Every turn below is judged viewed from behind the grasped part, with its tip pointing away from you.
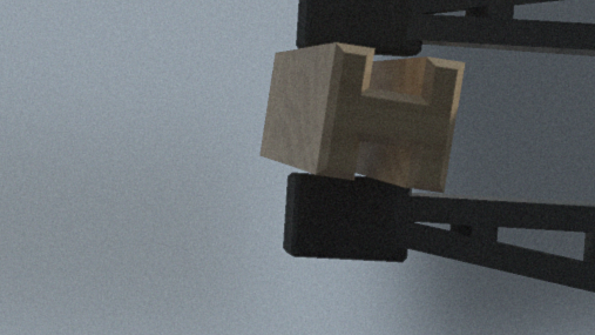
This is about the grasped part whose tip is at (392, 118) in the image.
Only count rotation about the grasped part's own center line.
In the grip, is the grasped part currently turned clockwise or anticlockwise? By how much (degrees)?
Anticlockwise, 5 degrees

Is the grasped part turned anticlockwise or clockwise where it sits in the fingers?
Anticlockwise
